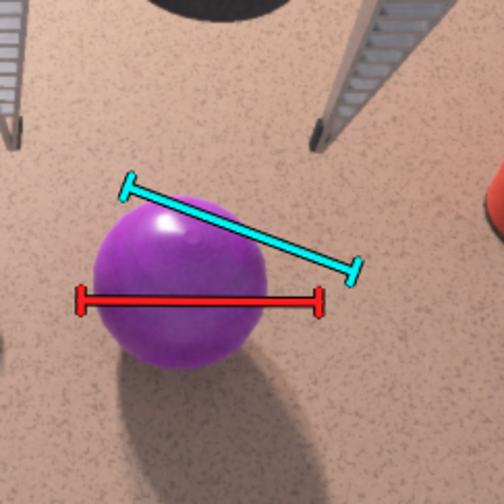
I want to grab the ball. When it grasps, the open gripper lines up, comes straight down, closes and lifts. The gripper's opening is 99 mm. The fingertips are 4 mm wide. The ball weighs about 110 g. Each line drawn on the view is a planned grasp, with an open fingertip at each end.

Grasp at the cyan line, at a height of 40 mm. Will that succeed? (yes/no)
no
